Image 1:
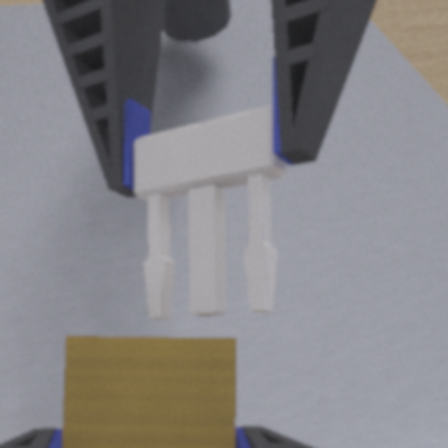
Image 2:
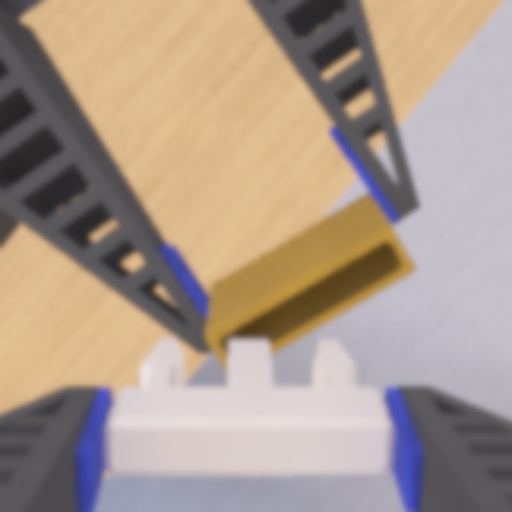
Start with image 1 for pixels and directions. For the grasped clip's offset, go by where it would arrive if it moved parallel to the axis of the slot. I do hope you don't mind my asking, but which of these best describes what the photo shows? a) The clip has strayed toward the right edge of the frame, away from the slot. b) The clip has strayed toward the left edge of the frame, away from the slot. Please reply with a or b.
a
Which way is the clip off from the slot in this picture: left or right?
right
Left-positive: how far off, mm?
-12.7 mm
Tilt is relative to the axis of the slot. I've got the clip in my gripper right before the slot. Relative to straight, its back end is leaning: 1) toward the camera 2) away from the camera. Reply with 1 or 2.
1
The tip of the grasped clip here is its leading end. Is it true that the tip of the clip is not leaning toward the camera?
Yes
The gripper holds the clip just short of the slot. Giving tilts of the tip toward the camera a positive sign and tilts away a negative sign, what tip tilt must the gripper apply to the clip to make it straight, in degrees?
+2.2°
